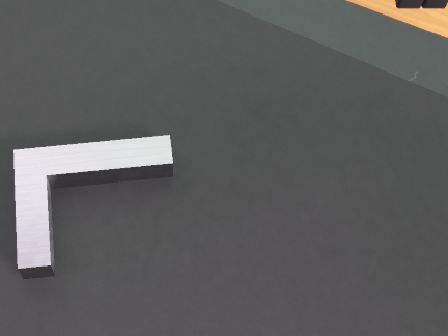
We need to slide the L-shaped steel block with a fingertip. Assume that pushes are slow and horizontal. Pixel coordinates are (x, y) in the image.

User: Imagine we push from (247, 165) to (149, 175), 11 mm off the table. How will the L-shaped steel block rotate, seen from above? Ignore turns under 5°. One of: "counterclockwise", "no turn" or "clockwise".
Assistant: no turn
